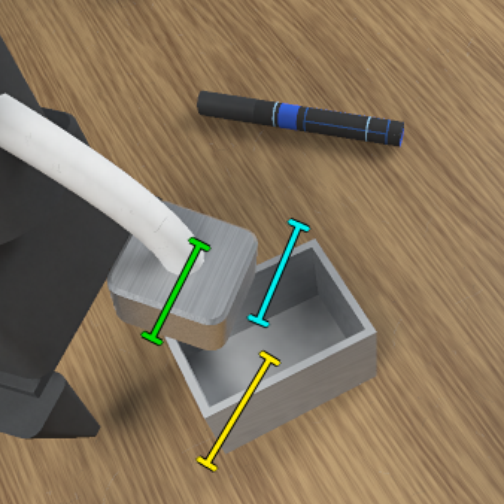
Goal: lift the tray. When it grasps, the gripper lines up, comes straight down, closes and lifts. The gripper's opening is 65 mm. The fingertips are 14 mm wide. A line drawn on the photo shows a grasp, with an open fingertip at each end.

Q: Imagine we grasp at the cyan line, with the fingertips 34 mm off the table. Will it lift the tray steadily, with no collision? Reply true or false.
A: true
